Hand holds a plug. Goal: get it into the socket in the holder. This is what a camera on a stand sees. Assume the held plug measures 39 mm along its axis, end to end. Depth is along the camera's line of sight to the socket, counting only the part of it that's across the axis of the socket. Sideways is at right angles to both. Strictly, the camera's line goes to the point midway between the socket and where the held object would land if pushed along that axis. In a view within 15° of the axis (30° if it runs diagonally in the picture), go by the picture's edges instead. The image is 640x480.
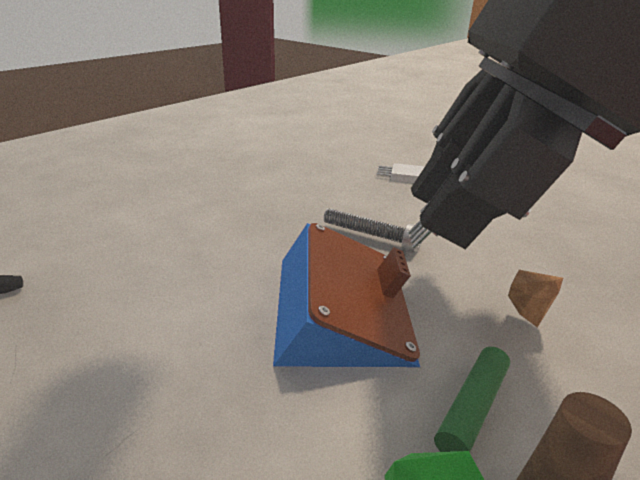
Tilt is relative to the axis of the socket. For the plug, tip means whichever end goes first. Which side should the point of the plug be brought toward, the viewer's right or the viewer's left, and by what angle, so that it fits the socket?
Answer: The viewer's right, 8°
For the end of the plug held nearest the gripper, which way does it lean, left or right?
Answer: right
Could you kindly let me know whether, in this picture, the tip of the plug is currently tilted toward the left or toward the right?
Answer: The tip is tilted toward the left.
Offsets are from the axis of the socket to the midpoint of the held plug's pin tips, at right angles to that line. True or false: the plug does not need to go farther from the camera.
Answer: True
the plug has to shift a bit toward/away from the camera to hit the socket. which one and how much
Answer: toward, 4 mm
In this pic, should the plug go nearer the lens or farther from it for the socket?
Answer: Nearer
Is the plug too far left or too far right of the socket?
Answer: left
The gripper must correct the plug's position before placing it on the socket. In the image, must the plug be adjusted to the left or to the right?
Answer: To the right
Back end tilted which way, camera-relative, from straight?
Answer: Away from the camera.
